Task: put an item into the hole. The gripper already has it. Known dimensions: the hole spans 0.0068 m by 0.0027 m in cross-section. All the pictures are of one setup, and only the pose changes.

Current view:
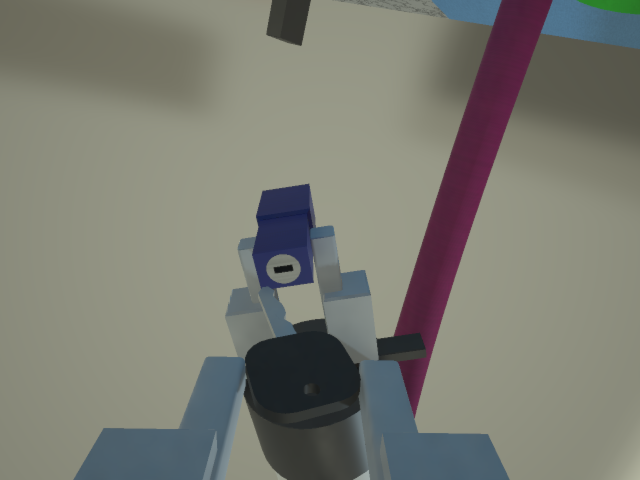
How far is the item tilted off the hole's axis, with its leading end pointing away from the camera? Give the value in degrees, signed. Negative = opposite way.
4
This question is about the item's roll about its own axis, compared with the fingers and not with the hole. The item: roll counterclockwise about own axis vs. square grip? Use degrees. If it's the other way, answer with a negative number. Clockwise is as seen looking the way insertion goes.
0
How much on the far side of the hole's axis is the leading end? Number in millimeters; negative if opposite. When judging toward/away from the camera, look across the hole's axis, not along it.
2
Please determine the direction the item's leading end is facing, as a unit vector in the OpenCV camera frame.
[-0.35, -0.41, 0.84]
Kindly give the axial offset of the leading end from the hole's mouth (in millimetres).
11 mm

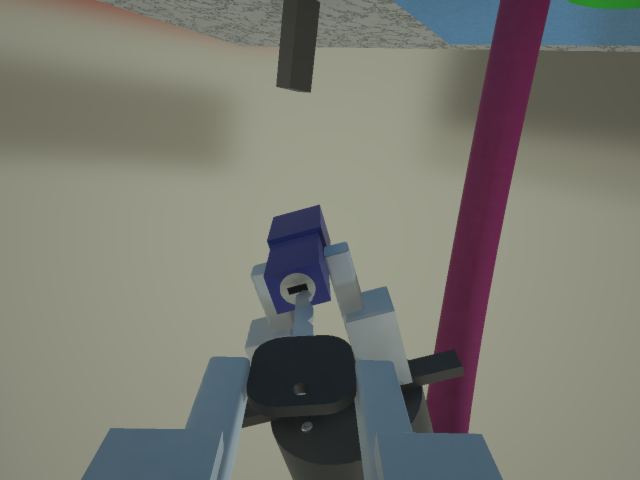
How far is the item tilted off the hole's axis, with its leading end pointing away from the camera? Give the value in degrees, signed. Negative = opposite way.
0
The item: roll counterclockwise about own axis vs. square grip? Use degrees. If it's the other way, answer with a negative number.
5
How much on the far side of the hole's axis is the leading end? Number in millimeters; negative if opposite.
1
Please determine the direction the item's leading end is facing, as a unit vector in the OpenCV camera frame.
[-0.03, -0.36, 0.93]
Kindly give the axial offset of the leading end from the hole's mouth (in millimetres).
0 mm

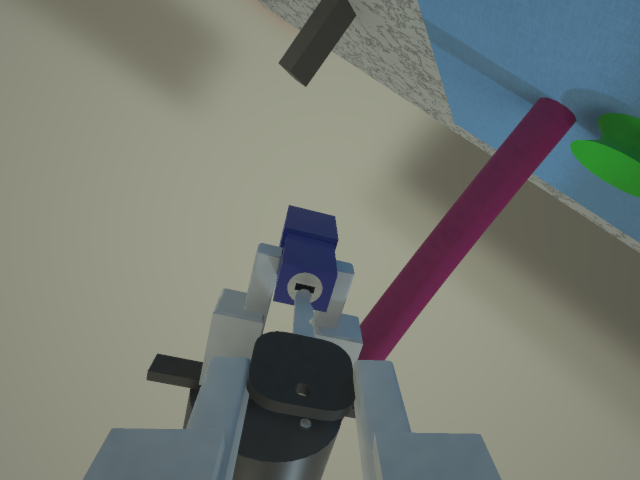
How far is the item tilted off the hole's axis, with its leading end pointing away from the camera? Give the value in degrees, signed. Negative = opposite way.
0
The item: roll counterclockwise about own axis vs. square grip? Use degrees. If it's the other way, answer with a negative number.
-12
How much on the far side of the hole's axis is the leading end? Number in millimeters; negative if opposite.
0
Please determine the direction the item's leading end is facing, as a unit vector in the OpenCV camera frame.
[-0.04, -0.37, 0.93]
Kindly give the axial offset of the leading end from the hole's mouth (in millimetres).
3 mm

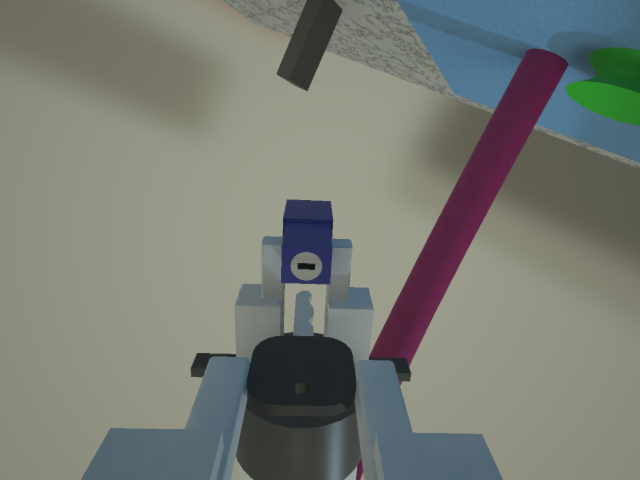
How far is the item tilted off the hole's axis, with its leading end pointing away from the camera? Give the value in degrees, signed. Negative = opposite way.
0
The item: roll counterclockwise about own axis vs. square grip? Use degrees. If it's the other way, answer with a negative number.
0
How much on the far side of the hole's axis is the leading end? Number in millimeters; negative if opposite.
0
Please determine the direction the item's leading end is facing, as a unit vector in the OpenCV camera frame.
[-0.03, -0.36, 0.93]
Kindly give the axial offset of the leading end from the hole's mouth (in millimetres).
21 mm

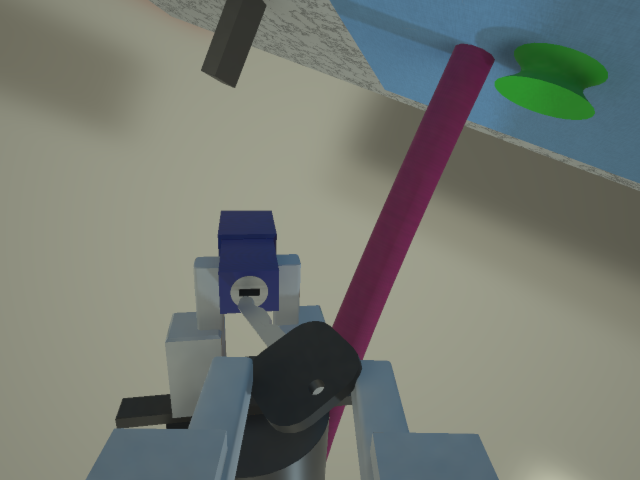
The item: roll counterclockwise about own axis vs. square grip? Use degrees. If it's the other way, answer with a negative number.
25
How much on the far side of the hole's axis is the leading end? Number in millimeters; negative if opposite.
2
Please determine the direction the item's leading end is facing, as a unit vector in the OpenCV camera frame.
[-0.53, -0.33, 0.78]
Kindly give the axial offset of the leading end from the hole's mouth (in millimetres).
1 mm

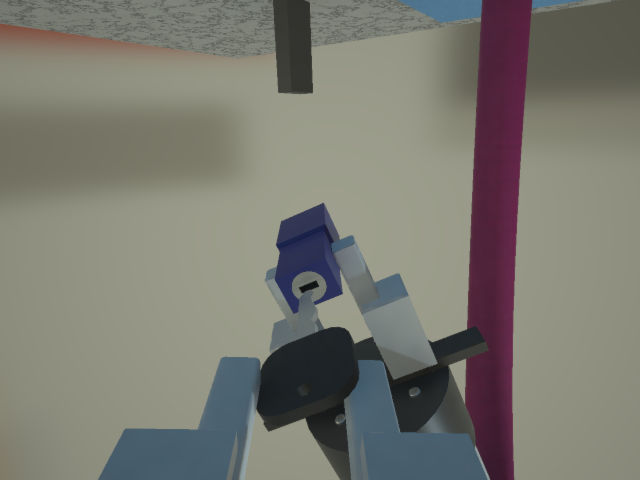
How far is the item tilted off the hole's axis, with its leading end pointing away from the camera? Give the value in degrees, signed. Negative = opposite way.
0
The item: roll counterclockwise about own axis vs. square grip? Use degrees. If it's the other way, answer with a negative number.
27
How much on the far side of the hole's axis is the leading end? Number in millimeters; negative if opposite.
0
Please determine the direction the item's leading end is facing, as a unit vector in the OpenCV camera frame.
[-0.03, -0.37, 0.93]
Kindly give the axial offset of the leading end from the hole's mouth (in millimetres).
4 mm
